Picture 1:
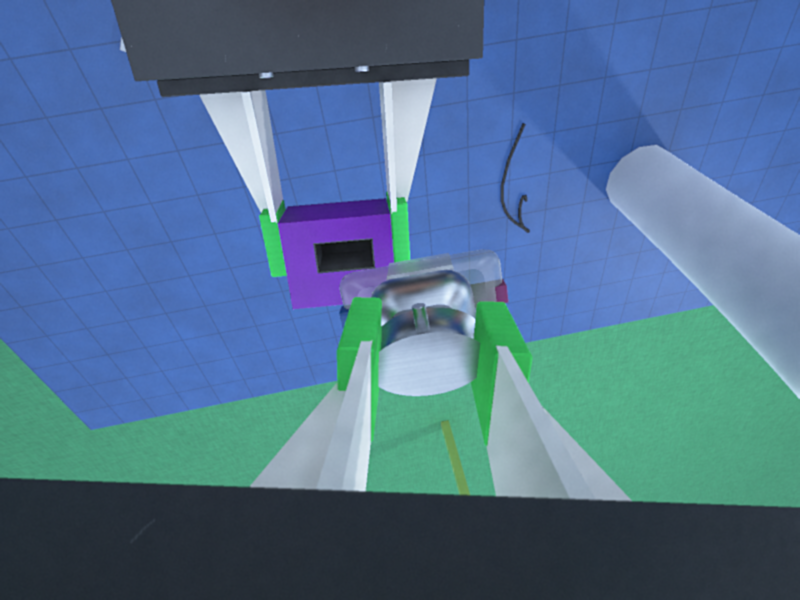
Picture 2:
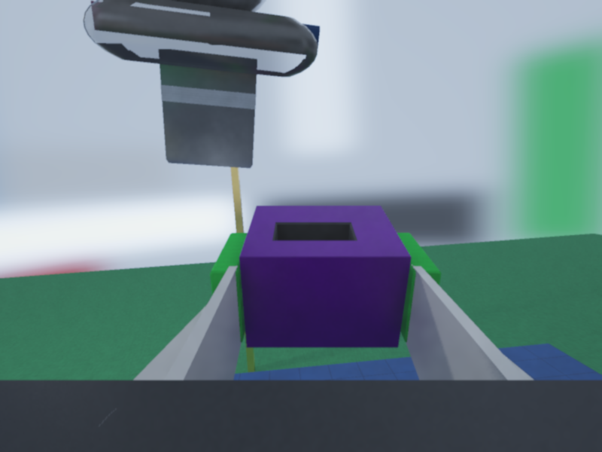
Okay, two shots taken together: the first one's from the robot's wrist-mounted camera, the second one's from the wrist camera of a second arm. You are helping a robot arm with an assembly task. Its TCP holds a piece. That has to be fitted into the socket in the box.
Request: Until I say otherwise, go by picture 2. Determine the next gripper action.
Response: Swing the piece's tail end 5.8° left and 3.3° away from the camera, pivoting on its tip. Twist it 7.1° clockwise, as seen from its tail end. Move the piece 30.5 mm right and 5.3 mm toward the camera. Then push it straight in.

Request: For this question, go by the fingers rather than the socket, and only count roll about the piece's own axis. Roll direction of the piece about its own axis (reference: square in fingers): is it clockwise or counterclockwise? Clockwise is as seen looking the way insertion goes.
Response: counterclockwise

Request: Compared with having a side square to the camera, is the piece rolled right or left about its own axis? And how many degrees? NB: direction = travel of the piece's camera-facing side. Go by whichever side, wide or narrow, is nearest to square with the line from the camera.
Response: left, 5.9°

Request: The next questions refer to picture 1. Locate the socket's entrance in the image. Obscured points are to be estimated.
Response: (344,256)

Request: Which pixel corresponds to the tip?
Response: (421,271)

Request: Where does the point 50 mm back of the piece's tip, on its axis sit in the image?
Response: (425,324)

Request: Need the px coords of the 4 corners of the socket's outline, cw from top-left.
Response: (314,244), (371,239), (374,267), (318,272)

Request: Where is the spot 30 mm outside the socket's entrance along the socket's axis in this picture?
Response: (343,281)

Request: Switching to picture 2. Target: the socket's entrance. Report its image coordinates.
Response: (314,230)

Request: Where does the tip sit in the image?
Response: (212,159)

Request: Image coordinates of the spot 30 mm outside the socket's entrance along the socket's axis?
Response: (315,136)

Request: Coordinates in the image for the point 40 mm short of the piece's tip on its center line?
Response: (211,3)

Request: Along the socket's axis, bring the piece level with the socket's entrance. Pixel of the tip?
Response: (219,228)

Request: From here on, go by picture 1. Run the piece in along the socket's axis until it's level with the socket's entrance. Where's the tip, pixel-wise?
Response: (414,253)

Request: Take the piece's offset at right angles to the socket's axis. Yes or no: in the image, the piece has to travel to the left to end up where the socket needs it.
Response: Yes

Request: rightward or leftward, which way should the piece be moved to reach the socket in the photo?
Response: leftward
